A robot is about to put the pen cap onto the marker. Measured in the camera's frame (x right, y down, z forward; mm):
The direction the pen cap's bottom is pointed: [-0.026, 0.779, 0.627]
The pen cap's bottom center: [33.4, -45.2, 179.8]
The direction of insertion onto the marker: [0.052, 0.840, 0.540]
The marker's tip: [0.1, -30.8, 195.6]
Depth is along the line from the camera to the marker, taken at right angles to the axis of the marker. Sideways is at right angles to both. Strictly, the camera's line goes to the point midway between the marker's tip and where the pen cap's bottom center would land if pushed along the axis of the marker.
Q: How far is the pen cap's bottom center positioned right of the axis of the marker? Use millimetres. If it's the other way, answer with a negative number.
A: 34.7
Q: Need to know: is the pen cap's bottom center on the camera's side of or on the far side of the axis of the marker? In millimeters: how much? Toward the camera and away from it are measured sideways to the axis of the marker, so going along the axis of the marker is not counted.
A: camera's side, 2.9 mm
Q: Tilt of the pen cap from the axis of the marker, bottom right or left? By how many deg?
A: left, 5°
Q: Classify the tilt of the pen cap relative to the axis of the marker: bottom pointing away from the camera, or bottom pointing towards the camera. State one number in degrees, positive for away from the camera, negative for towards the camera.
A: 6
